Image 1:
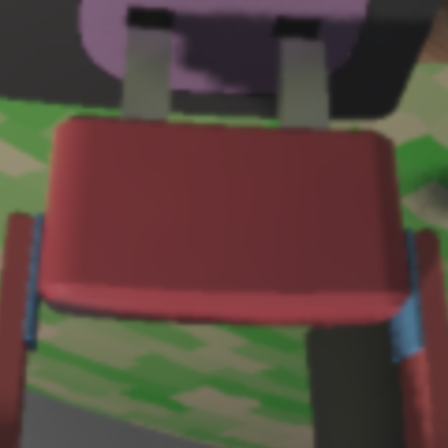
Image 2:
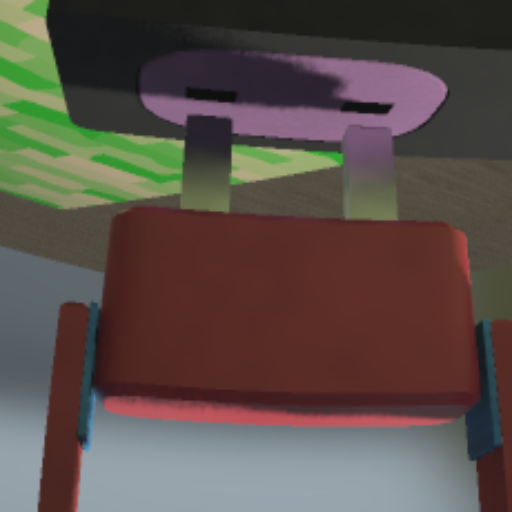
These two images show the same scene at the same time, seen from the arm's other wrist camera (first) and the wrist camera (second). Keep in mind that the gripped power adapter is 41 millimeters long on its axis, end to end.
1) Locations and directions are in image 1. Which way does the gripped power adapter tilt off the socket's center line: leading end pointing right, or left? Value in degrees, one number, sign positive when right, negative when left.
+2.5
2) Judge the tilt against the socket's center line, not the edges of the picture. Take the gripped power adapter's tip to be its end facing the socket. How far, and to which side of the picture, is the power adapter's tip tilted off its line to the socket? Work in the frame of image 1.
2.5° to the right
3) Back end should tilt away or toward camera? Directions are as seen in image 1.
toward
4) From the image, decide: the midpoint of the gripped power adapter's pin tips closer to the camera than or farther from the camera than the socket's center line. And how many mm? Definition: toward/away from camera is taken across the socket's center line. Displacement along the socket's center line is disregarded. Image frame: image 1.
0 mm
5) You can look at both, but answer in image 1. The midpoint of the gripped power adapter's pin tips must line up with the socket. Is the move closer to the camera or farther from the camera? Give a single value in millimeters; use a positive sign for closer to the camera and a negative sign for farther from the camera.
0
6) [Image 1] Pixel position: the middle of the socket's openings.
(224, 23)
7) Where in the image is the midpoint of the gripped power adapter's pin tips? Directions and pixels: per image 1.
(225, 39)
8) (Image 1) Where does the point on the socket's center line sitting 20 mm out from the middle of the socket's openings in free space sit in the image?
(229, 131)
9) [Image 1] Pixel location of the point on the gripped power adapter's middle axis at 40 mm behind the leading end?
(225, 309)
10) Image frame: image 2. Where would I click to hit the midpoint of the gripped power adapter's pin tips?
(288, 127)
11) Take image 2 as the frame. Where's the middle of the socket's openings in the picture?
(289, 102)
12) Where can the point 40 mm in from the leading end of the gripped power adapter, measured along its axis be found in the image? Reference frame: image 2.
(288, 409)
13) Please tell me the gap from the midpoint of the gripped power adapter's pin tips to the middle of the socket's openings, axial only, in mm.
4 mm
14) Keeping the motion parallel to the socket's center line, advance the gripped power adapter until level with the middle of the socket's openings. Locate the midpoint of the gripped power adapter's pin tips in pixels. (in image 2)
(289, 103)
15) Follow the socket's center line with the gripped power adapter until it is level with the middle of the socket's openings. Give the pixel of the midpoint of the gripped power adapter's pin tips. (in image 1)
(224, 21)
